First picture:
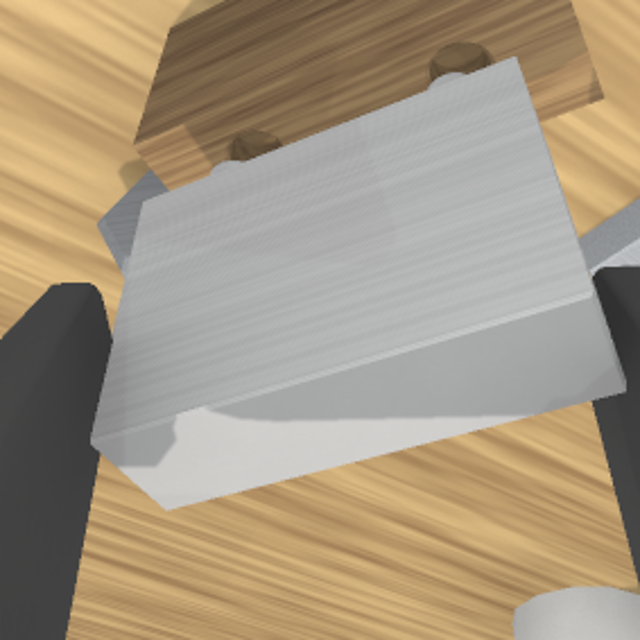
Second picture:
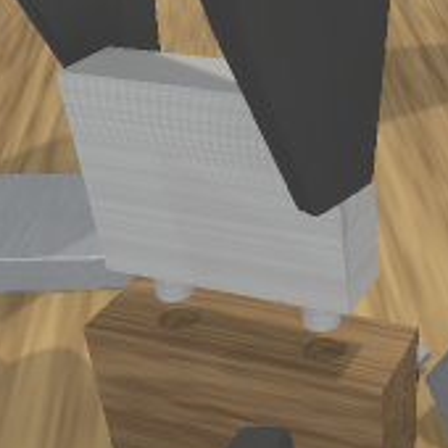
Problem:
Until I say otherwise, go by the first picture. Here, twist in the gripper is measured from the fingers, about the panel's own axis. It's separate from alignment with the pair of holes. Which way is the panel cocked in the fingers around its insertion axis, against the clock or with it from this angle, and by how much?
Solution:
Against the clock, 23°

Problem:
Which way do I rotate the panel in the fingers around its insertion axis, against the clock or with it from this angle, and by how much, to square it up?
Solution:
With the clock, 23°

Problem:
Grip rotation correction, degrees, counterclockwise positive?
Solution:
-23°

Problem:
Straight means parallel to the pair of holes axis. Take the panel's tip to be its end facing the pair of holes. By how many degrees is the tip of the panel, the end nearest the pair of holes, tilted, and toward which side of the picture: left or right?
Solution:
2° to the left

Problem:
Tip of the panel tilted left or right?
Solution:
Left

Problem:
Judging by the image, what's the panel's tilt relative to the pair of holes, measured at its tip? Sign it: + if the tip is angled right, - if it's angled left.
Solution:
-2°

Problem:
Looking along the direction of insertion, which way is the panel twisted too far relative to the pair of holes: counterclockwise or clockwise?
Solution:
clockwise

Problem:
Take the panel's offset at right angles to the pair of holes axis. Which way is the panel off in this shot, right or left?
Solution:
It's off to the left.

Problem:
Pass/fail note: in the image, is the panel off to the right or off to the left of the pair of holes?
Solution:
Off to the left

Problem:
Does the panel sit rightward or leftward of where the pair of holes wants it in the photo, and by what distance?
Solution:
Leftward, 2.1 mm

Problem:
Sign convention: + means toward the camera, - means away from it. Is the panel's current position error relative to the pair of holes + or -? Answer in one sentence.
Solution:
The error is +.

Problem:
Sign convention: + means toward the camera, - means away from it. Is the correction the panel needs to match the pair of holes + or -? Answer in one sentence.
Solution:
The correction is -.

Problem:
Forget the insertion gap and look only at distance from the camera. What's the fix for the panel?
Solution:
Move it away from the camera.
